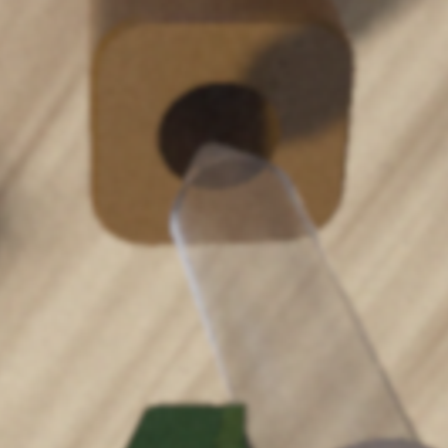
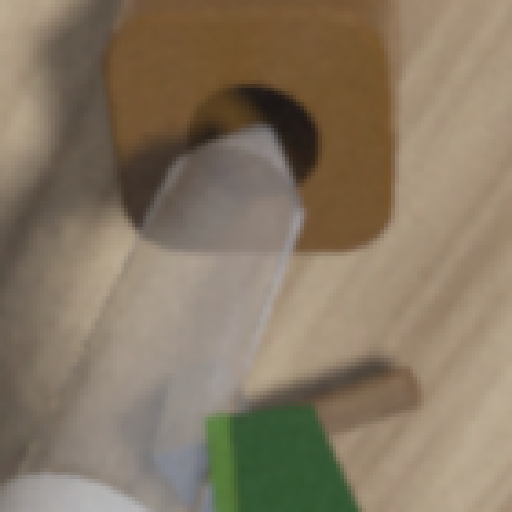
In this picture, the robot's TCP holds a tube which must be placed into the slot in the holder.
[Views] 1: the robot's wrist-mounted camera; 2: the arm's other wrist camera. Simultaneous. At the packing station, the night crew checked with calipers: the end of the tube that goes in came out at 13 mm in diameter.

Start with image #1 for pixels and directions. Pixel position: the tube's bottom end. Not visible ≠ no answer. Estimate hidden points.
[211, 157]

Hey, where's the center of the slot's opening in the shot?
[219, 136]

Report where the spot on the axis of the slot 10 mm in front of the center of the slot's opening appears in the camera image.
[227, 183]

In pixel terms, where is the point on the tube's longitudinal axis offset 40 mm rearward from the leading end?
[308, 387]

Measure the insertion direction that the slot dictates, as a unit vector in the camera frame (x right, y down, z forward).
[-0.21, -0.45, 0.87]

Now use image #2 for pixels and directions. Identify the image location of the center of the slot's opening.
[253, 142]

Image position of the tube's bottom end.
[259, 139]

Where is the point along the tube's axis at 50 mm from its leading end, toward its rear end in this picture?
[107, 498]

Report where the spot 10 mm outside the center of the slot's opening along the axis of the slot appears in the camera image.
[241, 196]

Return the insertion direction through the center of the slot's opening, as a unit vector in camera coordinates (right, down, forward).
[0.19, -0.49, 0.85]

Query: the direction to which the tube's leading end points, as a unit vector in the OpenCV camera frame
[0.30, -0.49, 0.82]

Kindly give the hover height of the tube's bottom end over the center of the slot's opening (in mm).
1.9 mm

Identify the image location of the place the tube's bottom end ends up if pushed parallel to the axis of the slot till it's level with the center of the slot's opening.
[261, 129]

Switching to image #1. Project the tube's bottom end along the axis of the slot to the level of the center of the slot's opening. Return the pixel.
[209, 148]

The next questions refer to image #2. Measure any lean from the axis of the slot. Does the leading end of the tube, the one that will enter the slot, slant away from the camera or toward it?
toward

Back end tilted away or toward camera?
away

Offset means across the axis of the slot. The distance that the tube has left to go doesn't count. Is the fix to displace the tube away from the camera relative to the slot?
Yes

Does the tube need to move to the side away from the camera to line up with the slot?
Yes

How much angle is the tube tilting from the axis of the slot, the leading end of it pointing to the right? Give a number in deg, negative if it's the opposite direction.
6

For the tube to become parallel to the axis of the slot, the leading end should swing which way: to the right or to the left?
Left
